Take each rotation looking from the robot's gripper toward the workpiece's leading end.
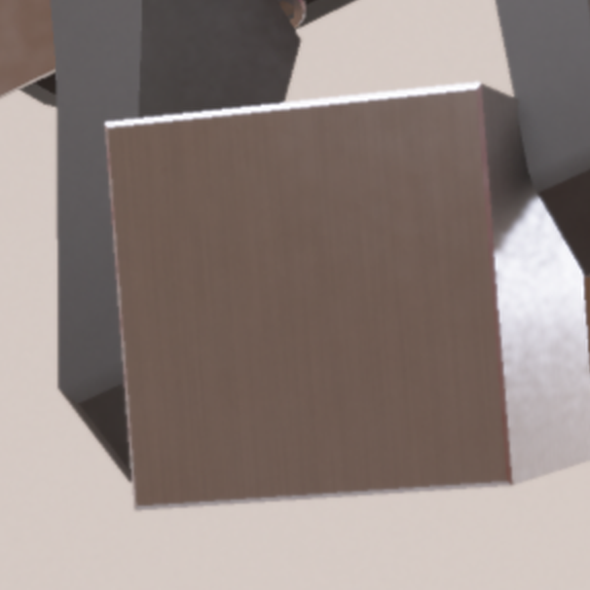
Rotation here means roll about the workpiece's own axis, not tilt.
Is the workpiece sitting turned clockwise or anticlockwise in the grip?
anticlockwise
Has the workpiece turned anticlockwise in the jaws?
yes
